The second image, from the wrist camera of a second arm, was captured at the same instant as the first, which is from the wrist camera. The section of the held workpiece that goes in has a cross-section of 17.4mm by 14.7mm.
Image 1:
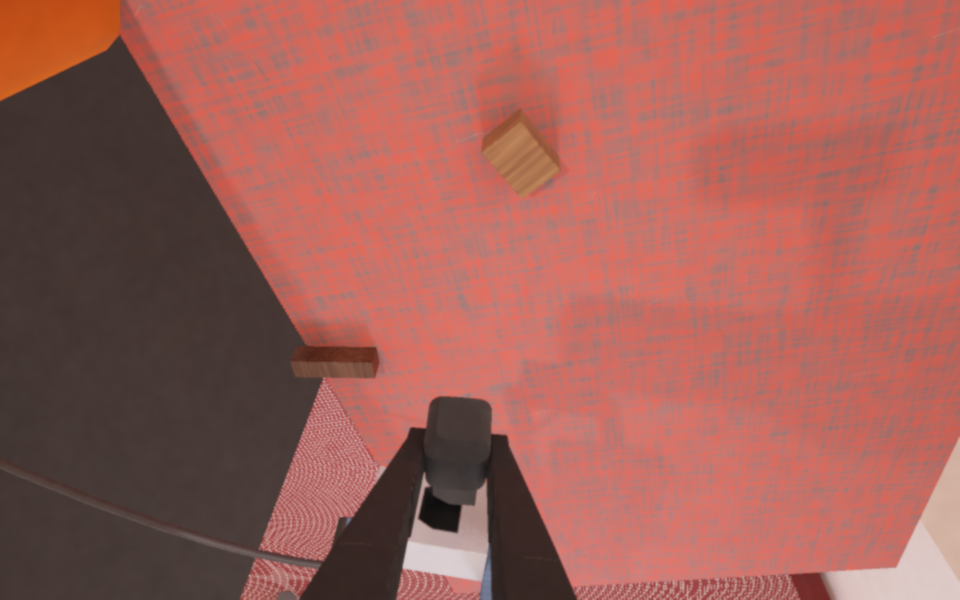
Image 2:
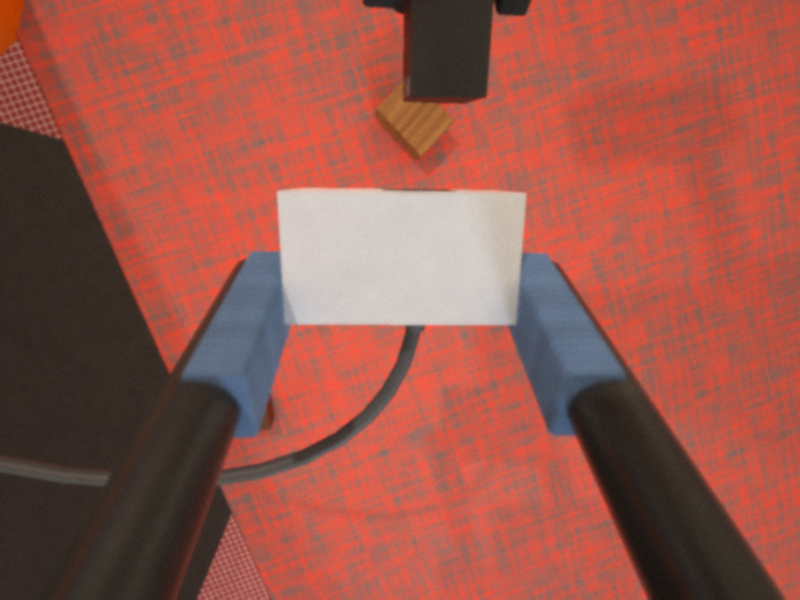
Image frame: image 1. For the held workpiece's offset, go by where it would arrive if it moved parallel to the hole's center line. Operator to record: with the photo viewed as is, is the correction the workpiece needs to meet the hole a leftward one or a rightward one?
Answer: Leftward
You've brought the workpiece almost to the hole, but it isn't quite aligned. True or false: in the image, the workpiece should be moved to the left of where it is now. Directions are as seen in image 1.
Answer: True
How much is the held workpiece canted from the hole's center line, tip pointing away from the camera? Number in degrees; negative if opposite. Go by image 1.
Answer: 5
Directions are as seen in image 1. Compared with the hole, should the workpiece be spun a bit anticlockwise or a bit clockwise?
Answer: clockwise
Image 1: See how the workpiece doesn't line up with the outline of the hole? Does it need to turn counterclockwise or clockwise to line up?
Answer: clockwise
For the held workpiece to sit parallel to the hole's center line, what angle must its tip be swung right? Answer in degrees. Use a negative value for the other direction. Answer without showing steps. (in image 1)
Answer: -1
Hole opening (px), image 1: [441, 506]
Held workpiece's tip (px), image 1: [455, 480]
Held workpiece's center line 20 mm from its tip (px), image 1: [457, 454]
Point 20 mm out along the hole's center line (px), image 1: [442, 479]
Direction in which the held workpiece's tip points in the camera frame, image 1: [-0.06, 0.66, 0.74]
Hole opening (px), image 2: [418, 190]
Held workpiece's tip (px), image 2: [440, 100]
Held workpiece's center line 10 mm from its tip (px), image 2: [442, 46]
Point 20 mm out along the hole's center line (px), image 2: [420, 90]
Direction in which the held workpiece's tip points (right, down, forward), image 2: [-0.01, 0.94, 0.34]
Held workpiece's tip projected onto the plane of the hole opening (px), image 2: [437, 190]
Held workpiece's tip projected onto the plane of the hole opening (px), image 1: [453, 504]
